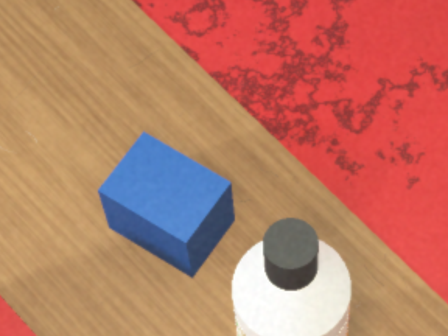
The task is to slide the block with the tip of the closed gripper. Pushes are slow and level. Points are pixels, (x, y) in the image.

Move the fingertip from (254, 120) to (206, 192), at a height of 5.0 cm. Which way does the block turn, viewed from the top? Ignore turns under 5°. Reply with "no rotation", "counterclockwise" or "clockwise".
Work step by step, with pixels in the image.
In the image, it goes mostly down.
The center of mass is at (168, 205). Projected to the push's height, it's at (165, 189).
The push's line passes right of the center of mass.
Pushing down, right of the center of mass, turns it clockwise.
Answer: clockwise
